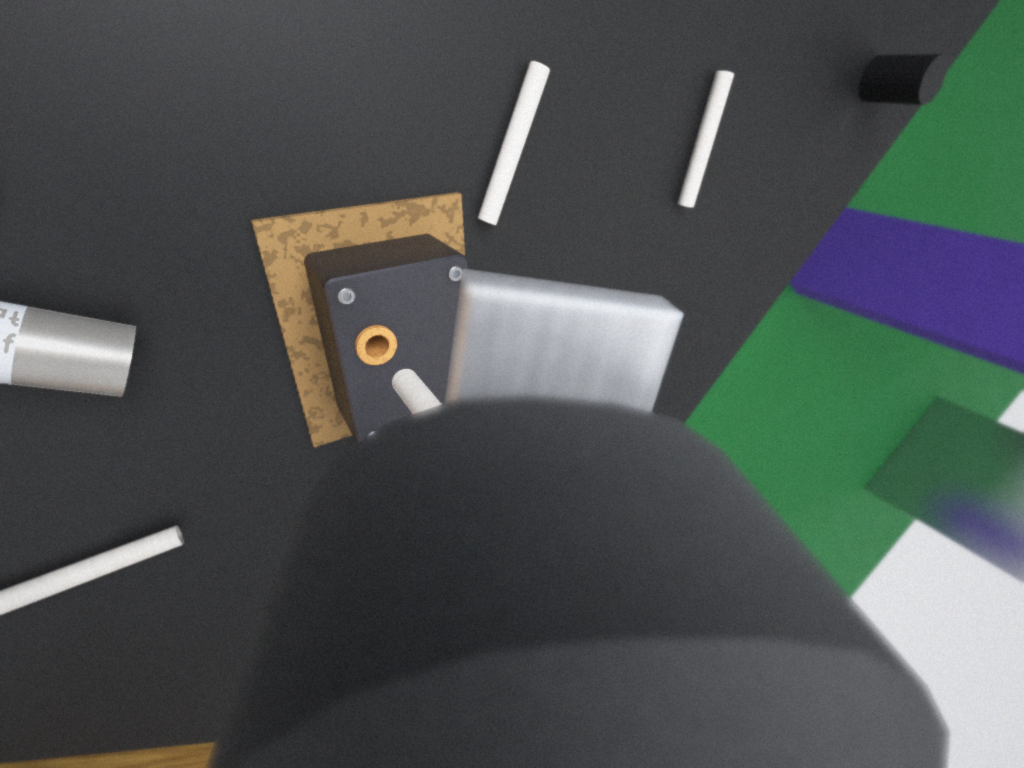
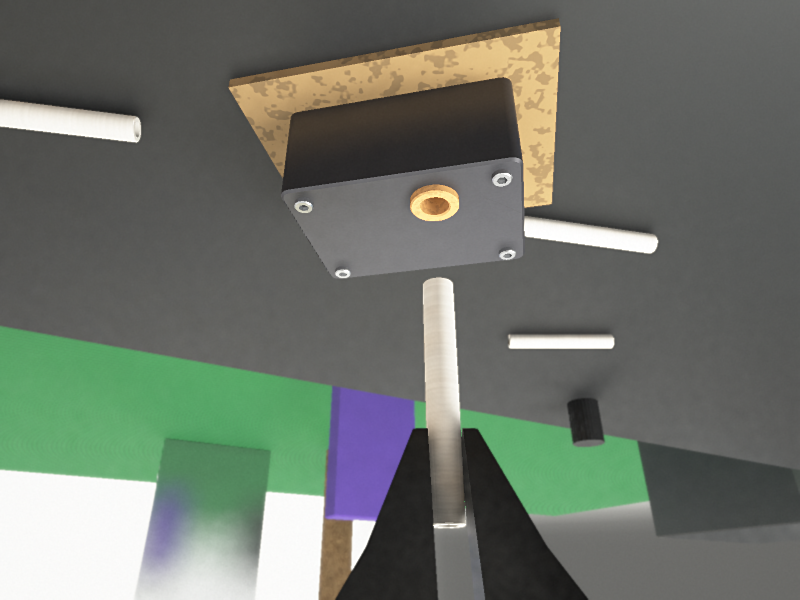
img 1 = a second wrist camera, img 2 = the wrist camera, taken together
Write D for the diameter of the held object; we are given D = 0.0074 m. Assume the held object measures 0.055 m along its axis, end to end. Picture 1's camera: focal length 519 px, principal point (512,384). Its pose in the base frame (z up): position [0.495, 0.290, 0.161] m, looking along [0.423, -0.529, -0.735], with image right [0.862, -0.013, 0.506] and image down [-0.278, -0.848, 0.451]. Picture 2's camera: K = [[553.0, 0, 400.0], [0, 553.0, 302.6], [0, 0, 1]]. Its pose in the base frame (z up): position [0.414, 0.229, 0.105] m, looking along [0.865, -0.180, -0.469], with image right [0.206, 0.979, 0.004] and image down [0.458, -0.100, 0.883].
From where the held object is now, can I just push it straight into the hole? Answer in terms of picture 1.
Yes. It's lined up and straight, so slide it straight in.
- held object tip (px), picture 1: (404,380)
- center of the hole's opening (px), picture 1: (377,347)
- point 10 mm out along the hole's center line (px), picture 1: (388,360)
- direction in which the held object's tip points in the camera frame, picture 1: [-0.51, -0.45, 0.74]
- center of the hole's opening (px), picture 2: (434,207)
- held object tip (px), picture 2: (437,285)
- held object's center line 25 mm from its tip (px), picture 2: (441,381)
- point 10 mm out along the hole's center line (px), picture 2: (435,238)
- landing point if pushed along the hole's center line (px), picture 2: (434,207)
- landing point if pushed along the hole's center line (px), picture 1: (377,347)
